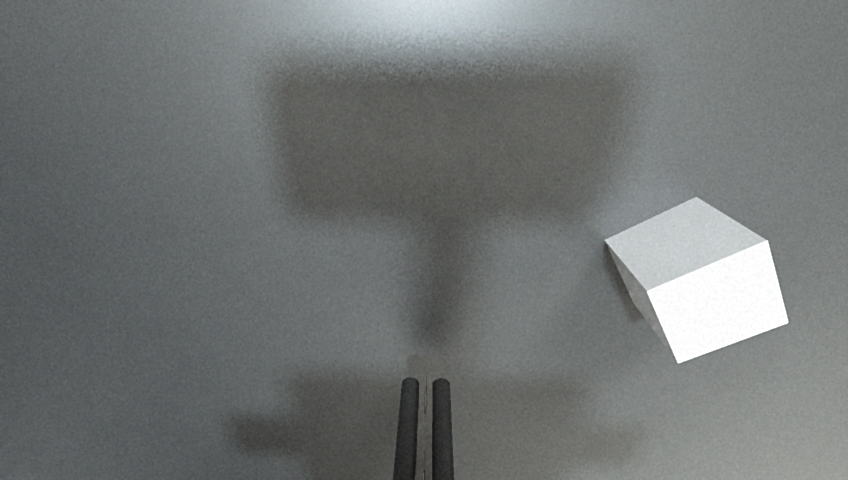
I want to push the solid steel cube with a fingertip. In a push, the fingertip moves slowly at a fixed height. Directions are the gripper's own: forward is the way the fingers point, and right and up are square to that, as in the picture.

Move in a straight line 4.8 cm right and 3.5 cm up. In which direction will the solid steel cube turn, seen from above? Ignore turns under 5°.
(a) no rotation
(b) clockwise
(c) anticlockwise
b

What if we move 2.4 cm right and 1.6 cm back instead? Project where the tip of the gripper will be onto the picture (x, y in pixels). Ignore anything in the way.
(538, 453)

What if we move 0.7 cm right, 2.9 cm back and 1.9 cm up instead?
(466, 454)
